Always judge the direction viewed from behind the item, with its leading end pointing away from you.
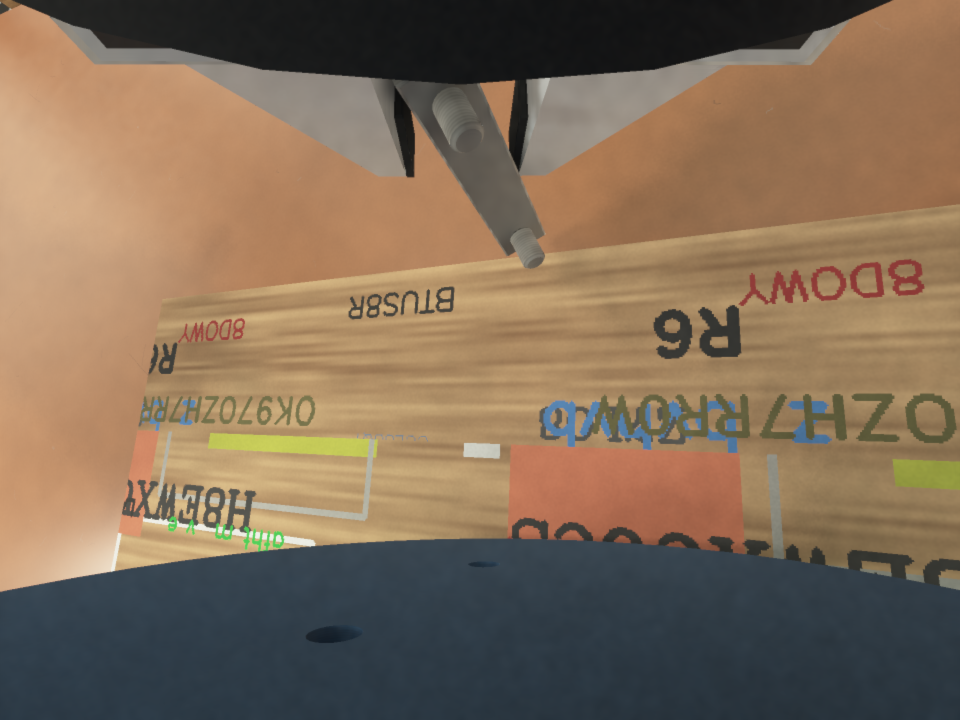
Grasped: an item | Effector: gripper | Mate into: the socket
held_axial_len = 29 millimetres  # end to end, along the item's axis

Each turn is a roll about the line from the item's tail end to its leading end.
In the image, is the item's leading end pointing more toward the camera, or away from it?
Toward

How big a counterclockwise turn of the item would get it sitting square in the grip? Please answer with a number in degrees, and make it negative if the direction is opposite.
22

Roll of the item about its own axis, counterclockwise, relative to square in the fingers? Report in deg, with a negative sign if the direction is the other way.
-22
